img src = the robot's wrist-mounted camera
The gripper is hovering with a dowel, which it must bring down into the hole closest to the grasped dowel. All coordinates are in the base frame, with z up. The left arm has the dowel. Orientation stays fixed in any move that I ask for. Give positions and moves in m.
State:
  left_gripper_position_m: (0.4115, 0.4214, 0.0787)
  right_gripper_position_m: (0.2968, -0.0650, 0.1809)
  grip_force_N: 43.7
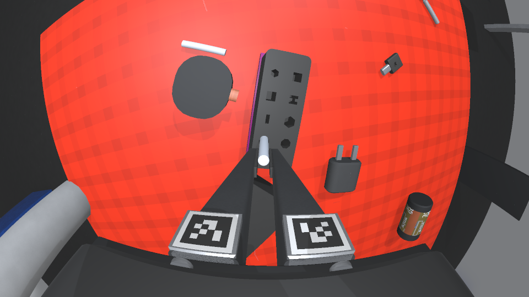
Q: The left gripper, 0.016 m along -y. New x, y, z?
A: (0.4115, 0.4054, 0.0787)
